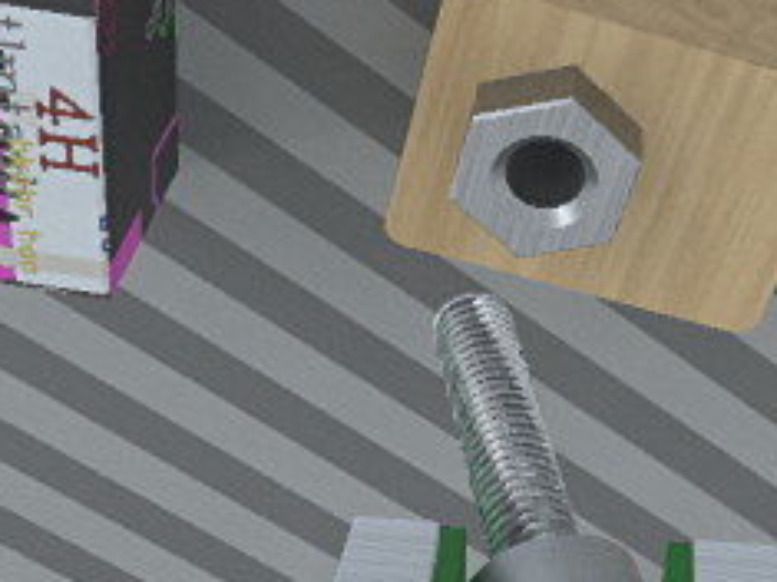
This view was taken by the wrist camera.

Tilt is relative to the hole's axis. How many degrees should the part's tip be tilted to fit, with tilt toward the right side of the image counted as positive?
16°

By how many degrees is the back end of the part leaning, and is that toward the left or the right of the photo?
16°, toward the right.

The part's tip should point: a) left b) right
b

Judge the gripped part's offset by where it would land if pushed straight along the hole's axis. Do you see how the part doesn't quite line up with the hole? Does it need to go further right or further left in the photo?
It needs to go further right.

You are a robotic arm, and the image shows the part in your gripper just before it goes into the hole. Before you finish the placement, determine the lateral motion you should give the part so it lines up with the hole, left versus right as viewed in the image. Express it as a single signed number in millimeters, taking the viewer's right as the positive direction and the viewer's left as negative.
+5.4 mm
